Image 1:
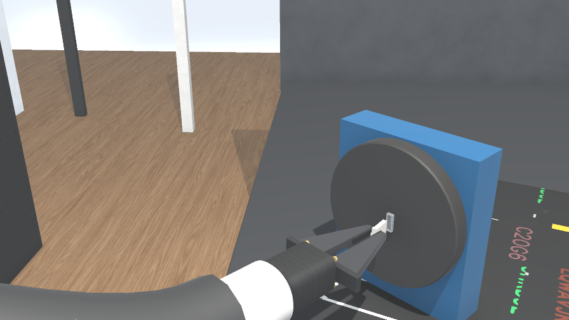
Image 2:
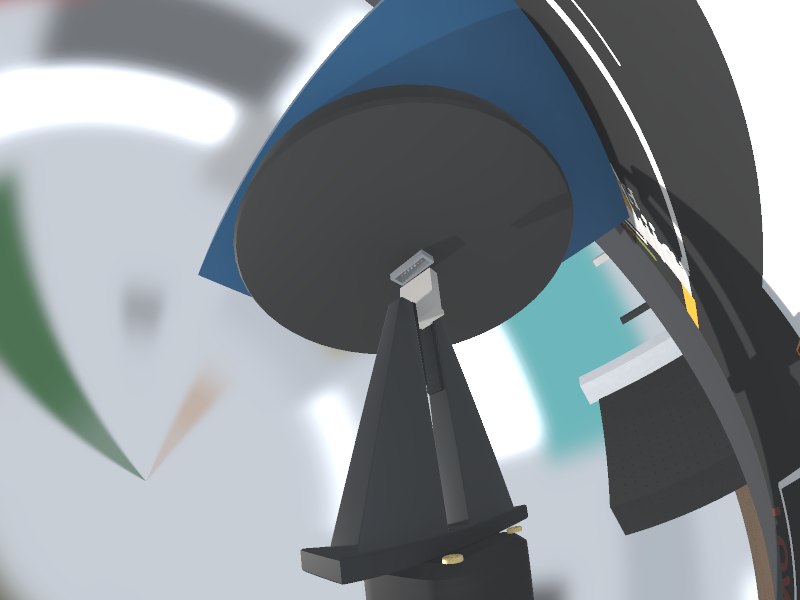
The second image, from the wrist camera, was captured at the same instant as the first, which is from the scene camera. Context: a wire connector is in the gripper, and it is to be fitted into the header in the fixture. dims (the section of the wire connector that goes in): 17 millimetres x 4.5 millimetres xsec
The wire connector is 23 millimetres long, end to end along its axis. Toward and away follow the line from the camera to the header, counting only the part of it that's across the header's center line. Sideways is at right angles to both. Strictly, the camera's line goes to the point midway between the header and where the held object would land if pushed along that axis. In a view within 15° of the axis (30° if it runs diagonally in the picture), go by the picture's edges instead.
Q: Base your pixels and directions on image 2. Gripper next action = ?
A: Tilt the wire connector's tail end 4.6 degrees right and 6.7 degrees farther from the camera, pivoting on its leading end. Move the wire connector 1.8 mm left and 1.2 mm farther from the camera. Then slide it straight in.
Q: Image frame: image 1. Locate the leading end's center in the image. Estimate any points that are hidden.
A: (384, 227)
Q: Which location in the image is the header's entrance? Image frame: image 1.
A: (388, 223)
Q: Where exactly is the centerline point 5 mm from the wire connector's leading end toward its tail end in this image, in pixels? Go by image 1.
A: (382, 229)
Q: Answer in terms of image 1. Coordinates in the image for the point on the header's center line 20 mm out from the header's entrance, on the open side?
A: (377, 229)
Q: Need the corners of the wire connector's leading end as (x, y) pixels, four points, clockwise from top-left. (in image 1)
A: (383, 219), (387, 220), (385, 234), (382, 233)
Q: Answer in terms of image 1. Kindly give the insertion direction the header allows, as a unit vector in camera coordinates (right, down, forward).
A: [0.72, -0.28, 0.64]
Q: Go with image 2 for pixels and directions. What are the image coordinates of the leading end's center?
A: (417, 280)
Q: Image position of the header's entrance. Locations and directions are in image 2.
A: (412, 270)
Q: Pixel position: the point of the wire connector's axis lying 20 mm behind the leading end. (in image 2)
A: (420, 317)
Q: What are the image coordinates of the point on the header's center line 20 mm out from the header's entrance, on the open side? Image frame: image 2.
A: (418, 308)
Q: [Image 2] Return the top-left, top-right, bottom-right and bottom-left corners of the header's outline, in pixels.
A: (394, 279), (422, 257), (430, 262), (402, 283)
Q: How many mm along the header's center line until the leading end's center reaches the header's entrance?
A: 6.9 mm
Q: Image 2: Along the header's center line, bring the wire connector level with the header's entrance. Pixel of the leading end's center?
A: (415, 268)
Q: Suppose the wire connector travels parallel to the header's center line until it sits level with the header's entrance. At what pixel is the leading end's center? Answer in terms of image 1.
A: (388, 224)
